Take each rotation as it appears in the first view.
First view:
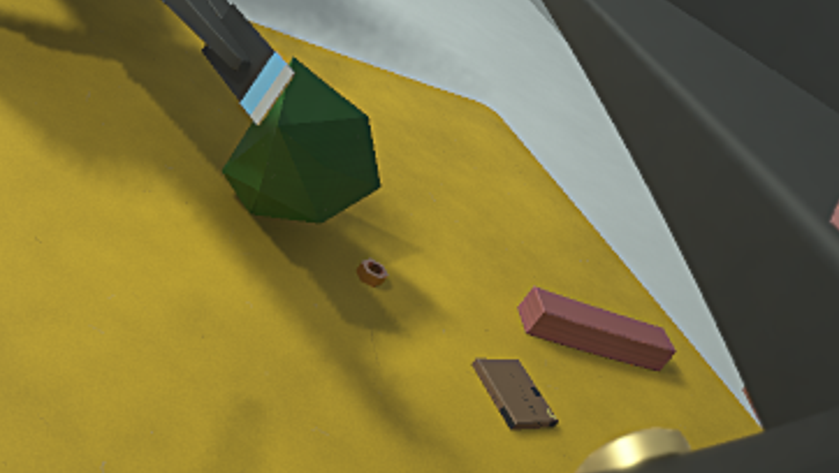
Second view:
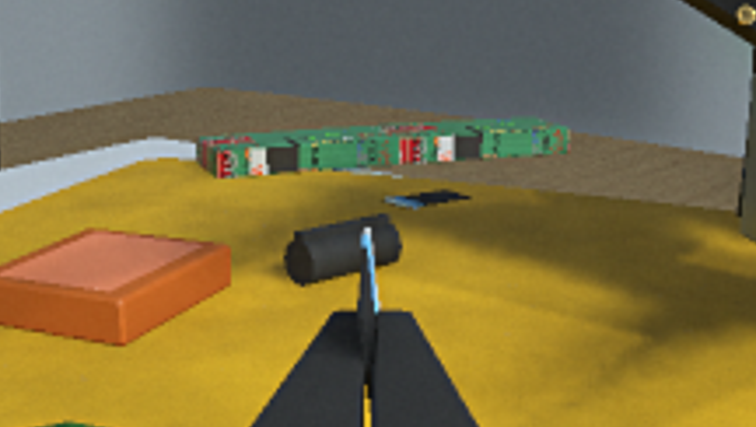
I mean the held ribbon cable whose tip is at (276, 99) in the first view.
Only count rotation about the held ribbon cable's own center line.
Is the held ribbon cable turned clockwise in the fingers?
Yes
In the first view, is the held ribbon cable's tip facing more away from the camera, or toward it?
Toward
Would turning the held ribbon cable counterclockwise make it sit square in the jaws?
Yes
